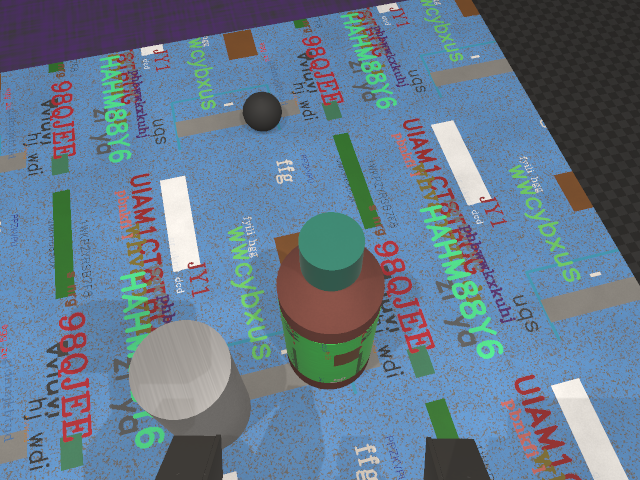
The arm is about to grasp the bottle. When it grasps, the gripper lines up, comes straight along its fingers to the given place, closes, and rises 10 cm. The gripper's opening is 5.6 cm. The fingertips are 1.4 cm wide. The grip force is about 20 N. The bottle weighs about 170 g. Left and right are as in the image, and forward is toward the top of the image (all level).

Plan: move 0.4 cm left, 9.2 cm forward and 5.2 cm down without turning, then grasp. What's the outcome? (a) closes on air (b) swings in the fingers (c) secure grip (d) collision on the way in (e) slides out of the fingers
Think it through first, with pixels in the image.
Open fingertips: (249, 252) and (377, 253)
Their height above the table: 12.6 cm
Way in: clear.
The fingers overlap it by 1.8 cm from their tips.
Width at the pads: 2.8 cm
Once gripped, the pads press on it about 5° from head-on.
Weight: about 170 g
Center of mass: (329, 312)
The pads can hold that.
Answer: c

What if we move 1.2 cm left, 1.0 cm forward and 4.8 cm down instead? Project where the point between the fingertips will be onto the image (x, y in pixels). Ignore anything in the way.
(289, 447)

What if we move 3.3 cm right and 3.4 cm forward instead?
(429, 339)

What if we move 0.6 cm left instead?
(299, 456)

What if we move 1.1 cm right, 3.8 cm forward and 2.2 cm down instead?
(355, 349)
